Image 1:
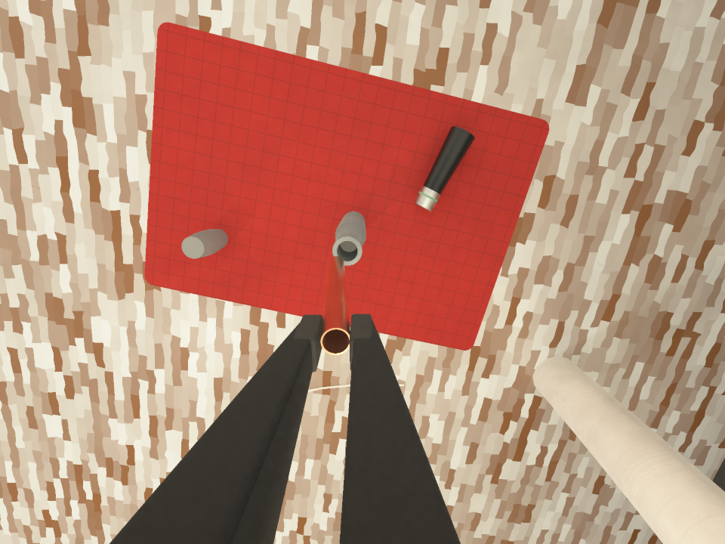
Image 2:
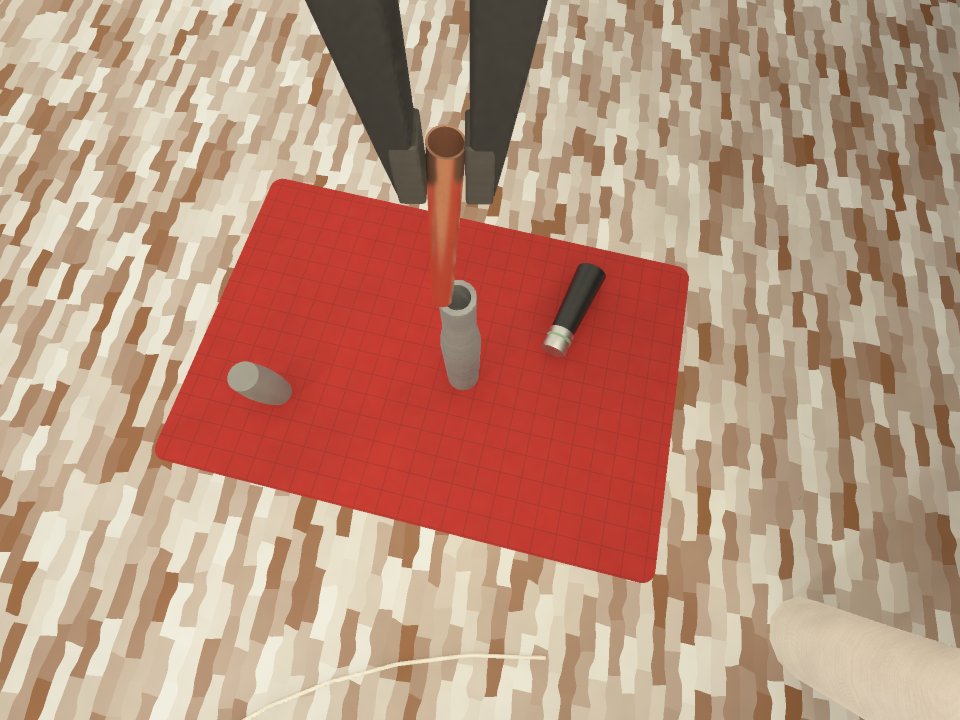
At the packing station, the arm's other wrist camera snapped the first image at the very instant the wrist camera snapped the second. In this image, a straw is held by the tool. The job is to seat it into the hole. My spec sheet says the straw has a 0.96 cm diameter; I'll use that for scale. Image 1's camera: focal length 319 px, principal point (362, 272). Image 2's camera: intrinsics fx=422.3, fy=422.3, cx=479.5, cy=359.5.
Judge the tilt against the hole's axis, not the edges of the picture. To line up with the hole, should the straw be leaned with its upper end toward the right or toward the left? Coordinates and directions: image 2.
Its upper end should be leaned toward the left.

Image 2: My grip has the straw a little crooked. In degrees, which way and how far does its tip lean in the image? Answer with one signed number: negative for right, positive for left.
4°

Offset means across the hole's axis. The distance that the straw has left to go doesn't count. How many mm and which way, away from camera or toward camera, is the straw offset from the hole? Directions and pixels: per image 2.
4.4 mm toward the camera.

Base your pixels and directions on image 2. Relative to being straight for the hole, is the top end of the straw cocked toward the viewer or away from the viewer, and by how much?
Toward the viewer, 2°

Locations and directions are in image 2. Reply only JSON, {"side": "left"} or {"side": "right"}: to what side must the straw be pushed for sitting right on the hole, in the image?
{"side": "right"}
